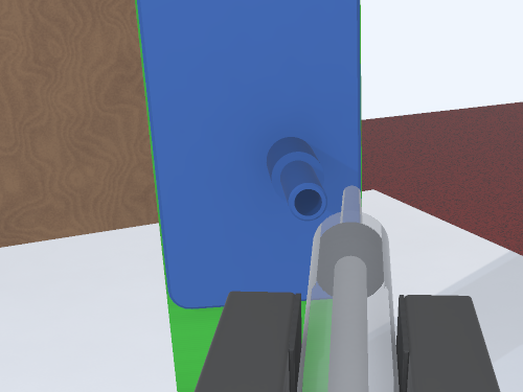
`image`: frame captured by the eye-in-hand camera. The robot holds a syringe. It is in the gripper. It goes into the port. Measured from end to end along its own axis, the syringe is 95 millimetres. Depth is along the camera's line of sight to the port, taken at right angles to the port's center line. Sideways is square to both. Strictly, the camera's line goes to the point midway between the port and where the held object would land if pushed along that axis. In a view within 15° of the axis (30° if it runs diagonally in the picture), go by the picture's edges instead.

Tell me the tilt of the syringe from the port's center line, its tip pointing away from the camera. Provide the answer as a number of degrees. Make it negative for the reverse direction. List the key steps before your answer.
Tip at [351, 193]
50 mm back along its center line: [349, 326]
If it were straight, that would be at [406, 281]
The difference has a component of 17.6 px away from the camera
At about 6.04 px/mm, that's 17.6 / 6.04 = 2.9 mm
Its back end leans asin(2.9 / 50) = 3° that way, so its tip points towards the camera
Final answer: -3
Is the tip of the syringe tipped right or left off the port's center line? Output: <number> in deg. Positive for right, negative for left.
12
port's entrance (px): [308, 202]
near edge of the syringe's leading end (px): [348, 186]
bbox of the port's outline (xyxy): [294, 189, 321, 215]
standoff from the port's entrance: 2.8 mm
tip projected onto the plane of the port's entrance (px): [349, 190]
